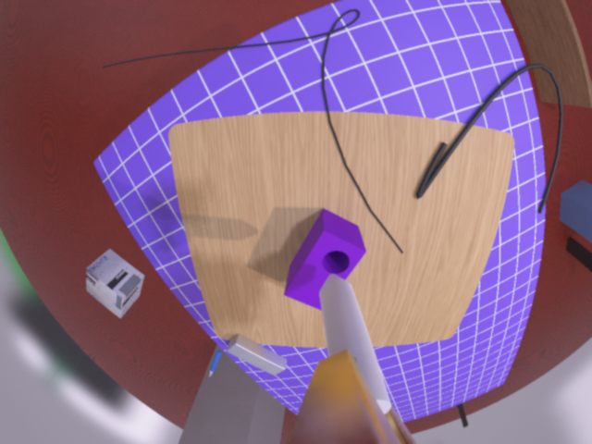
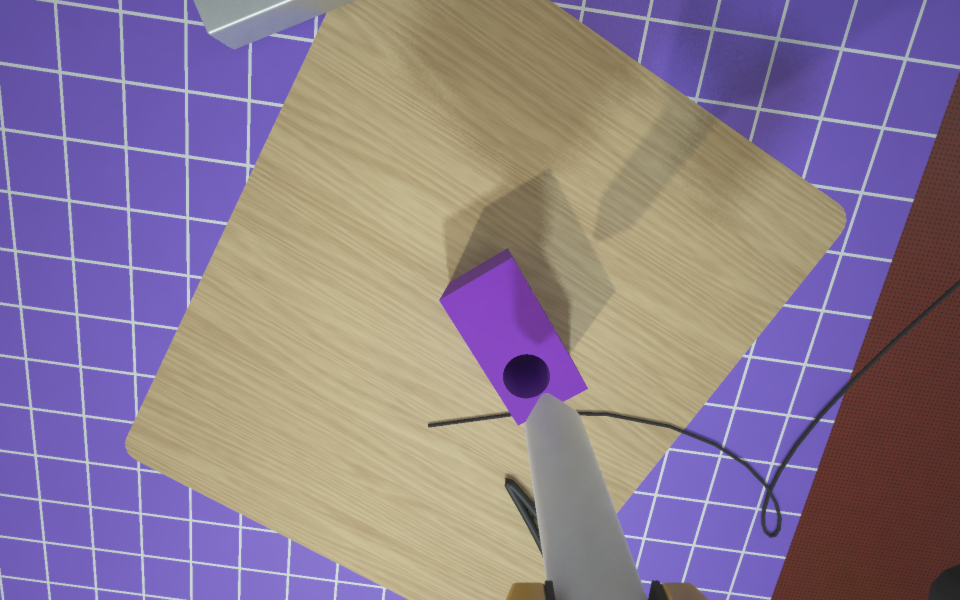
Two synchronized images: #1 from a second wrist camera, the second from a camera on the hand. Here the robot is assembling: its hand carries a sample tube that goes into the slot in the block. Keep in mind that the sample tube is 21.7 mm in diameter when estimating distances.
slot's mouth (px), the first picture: [335, 262]
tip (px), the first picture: [332, 277]
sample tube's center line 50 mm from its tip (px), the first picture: [344, 325]
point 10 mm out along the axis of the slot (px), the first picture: [336, 269]
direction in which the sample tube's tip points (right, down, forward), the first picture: [0.00, -0.33, 0.94]
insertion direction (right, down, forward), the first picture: [0.10, -0.41, 0.91]
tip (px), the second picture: [546, 398]
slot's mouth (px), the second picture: [526, 376]
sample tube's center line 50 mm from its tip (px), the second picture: [569, 492]
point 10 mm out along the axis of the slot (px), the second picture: [528, 385]
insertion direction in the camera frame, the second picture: [0.02, -0.21, 0.98]
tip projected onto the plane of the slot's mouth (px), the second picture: [539, 374]
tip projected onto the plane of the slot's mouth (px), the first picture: [331, 257]
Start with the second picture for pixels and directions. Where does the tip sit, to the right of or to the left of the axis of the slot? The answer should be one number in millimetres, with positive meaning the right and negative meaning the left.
6.1
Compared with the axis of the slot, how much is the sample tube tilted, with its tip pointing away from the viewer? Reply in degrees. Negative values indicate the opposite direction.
-7.3
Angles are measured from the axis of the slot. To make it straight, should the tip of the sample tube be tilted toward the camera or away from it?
The tip should be tilted 7.3° away from the camera.
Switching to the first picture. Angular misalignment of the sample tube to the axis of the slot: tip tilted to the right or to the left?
left
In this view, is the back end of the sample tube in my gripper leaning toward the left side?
No
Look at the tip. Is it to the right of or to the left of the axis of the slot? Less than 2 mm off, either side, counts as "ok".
left
